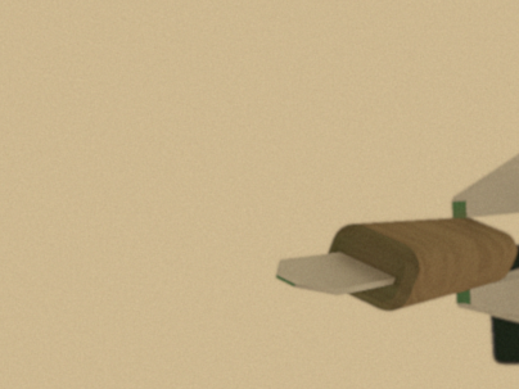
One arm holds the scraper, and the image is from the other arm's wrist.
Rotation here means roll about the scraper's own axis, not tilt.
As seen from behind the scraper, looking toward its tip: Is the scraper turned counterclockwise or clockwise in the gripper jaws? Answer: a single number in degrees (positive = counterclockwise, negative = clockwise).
26
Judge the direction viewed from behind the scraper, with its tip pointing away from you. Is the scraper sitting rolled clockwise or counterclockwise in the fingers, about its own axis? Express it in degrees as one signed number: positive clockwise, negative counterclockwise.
-26
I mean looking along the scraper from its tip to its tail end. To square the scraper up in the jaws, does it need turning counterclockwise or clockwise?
counterclockwise
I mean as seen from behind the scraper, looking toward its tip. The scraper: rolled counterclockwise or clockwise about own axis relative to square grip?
counterclockwise
